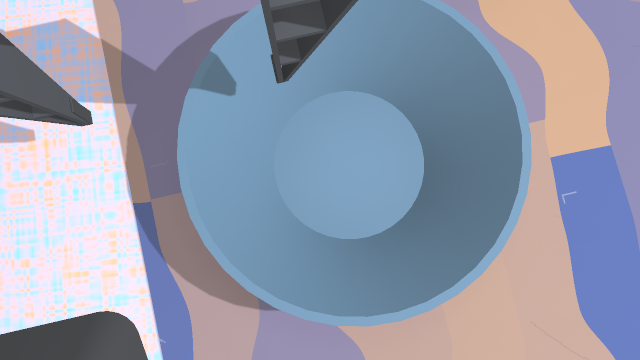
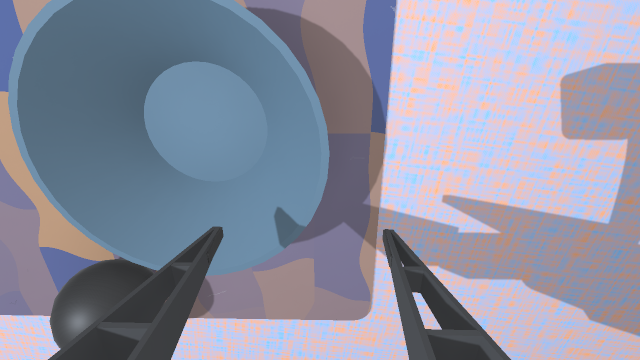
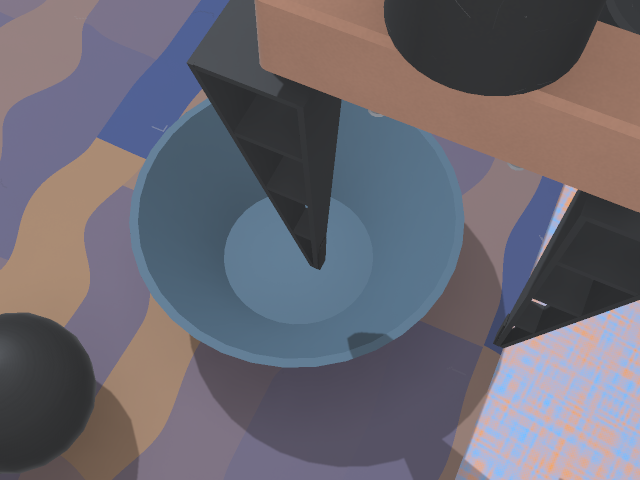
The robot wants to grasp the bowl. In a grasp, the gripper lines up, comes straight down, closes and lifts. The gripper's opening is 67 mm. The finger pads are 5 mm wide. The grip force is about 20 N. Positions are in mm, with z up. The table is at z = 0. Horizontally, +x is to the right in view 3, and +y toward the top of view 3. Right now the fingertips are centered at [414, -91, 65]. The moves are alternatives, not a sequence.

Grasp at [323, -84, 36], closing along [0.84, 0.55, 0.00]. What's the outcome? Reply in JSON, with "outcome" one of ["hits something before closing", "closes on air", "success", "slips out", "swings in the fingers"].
{"outcome": "hits something before closing"}

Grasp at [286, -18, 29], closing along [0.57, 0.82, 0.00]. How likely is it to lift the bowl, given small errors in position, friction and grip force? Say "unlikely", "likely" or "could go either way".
unlikely

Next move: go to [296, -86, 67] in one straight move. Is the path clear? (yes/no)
yes

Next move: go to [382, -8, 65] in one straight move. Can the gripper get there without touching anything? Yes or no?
Yes
